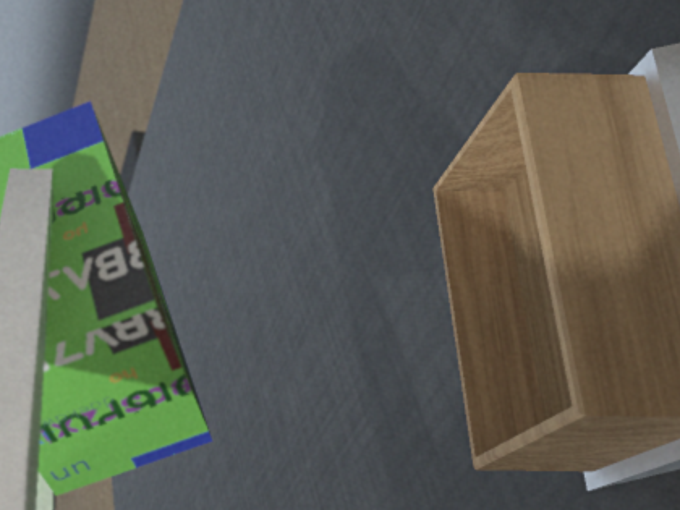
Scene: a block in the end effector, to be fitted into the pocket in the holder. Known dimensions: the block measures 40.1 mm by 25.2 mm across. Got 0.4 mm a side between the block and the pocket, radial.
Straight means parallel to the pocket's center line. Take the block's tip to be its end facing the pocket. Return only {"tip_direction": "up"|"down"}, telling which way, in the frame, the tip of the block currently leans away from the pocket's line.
{"tip_direction": "up"}
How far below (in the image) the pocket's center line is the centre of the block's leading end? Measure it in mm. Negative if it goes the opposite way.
-1
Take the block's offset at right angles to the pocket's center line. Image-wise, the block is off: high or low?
High
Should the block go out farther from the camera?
Yes
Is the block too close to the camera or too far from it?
Too close
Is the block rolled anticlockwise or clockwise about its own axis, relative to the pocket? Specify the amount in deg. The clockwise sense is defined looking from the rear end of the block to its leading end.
22 degrees anticlockwise
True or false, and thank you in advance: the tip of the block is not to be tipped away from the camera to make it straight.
False
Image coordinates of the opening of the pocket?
[492, 279]
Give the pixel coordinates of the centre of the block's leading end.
[148, 262]
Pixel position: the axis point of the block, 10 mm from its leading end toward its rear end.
[75, 289]
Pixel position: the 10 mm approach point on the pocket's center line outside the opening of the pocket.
[415, 278]
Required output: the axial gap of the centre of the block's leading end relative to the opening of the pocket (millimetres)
45
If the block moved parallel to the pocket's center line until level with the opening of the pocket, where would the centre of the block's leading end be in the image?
[499, 268]
